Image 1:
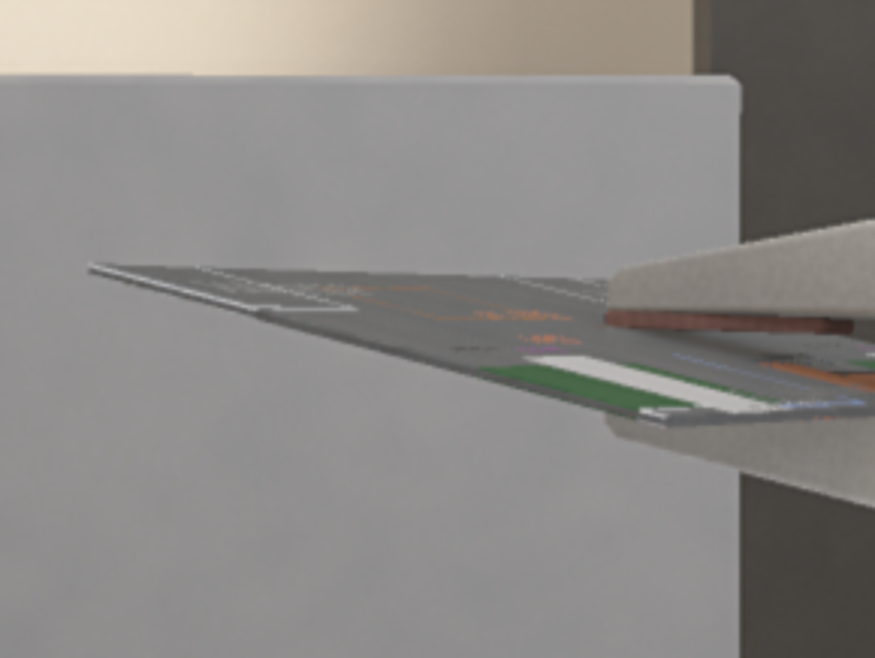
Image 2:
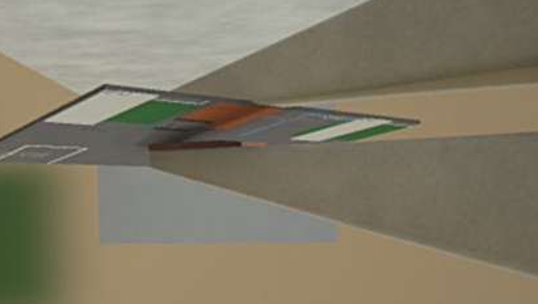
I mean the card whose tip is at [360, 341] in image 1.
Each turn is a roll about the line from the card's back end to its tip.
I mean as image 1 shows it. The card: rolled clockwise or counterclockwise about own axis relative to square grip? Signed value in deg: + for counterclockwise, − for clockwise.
-11
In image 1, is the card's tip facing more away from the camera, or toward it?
toward
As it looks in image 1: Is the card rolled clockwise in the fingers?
yes
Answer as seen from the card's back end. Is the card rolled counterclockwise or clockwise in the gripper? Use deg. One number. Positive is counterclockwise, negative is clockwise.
11
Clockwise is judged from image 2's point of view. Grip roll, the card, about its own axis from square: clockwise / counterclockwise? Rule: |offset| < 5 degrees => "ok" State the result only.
counterclockwise
